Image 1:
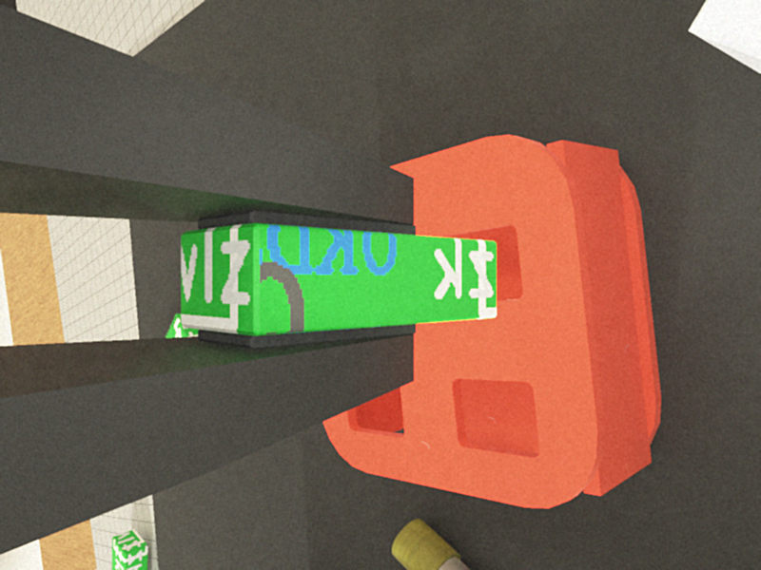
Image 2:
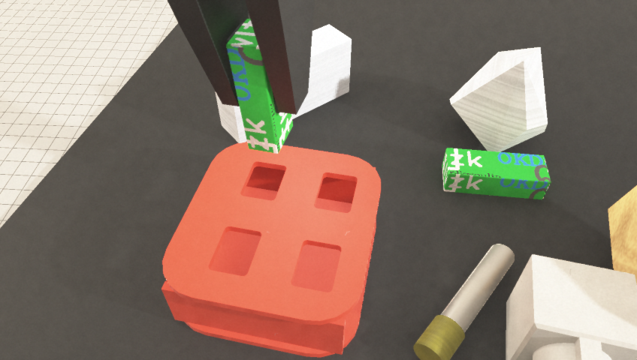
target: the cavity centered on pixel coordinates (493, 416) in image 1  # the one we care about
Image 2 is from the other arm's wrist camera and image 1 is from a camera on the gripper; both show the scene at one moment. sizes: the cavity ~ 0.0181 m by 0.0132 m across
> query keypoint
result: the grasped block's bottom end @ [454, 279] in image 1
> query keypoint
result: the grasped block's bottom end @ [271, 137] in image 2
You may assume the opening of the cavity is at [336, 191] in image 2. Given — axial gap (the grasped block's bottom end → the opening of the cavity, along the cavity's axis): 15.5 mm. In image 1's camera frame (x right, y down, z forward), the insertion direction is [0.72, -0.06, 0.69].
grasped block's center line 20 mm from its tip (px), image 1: [360, 279]
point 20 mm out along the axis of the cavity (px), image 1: [418, 443]
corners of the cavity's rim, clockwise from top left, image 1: [451, 378], [532, 382], [540, 458], [458, 446]
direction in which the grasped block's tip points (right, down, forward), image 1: [0.71, 0.00, 0.70]
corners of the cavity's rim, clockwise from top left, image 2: [323, 171], [358, 177], [349, 213], [313, 207]
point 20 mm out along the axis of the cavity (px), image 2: [337, 152]
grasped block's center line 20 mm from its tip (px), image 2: [263, 91]
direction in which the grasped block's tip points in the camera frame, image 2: [0.06, 0.70, 0.71]
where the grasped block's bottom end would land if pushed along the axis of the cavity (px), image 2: [274, 167]
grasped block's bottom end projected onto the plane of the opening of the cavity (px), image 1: [511, 273]
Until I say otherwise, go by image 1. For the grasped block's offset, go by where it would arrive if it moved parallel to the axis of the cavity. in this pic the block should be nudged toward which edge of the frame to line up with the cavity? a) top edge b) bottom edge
b
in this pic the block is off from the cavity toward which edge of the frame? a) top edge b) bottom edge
a
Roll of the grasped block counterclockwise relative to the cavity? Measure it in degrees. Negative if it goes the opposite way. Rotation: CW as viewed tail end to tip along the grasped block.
-5
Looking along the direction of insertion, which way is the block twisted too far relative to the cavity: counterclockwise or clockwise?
clockwise
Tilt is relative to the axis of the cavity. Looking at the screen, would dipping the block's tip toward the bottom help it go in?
No
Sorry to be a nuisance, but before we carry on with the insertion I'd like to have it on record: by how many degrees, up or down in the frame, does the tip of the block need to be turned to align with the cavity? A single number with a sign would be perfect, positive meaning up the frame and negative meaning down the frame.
+3°
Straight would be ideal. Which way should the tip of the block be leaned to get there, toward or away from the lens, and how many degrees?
Toward the lens, 2°
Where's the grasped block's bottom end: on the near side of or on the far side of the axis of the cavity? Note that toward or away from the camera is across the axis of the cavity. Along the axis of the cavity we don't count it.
near side
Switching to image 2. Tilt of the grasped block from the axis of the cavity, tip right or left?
right
